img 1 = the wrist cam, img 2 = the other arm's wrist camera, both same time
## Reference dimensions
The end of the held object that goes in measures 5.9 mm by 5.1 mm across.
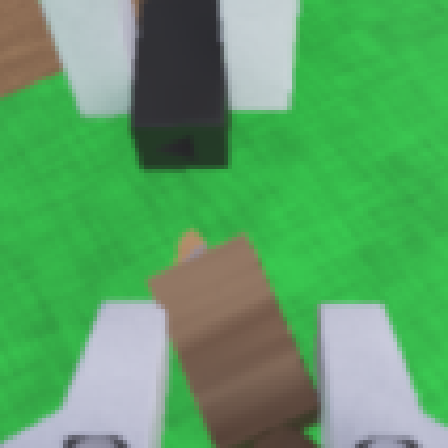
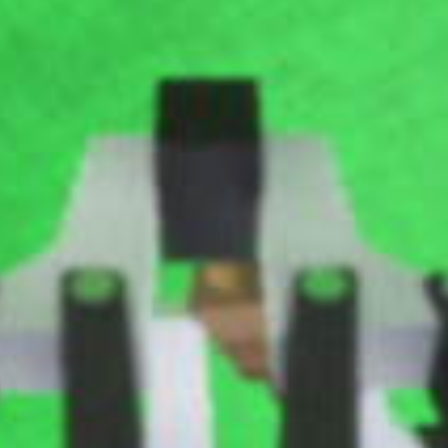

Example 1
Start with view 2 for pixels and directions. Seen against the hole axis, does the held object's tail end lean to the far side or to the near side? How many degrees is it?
1 degree to the far side
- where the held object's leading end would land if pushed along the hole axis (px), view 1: (192, 160)
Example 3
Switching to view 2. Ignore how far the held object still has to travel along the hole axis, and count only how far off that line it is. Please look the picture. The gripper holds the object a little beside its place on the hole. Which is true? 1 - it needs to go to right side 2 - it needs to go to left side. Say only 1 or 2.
2
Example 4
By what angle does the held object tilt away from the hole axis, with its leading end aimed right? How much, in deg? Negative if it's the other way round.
-22
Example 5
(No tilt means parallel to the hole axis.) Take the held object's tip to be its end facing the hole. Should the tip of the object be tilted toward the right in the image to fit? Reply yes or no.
yes
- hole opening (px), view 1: (180, 148)
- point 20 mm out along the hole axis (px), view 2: (209, 311)
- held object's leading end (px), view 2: (218, 266)
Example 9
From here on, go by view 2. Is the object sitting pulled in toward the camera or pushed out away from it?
Pushed out away from the camera, 3.2 mm.
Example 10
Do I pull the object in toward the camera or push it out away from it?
Pull it in toward the camera, 3.2 mm.
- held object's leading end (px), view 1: (189, 234)
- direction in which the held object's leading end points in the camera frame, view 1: [-0.37, -0.84, 0.40]
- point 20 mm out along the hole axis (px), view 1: (174, 275)
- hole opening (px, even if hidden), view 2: (208, 231)
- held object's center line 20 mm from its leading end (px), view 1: (242, 360)
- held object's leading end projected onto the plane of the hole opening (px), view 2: (218, 214)
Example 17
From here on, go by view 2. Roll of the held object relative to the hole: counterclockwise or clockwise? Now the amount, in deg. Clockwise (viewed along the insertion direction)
Can't tell exactly from this view: probably between 7 degrees clockwise and 24 degrees counterclockwise. I'd look again from closer, or from another side.
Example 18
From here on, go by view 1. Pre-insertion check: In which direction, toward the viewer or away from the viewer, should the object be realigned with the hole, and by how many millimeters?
Toward the viewer, 2.9 mm
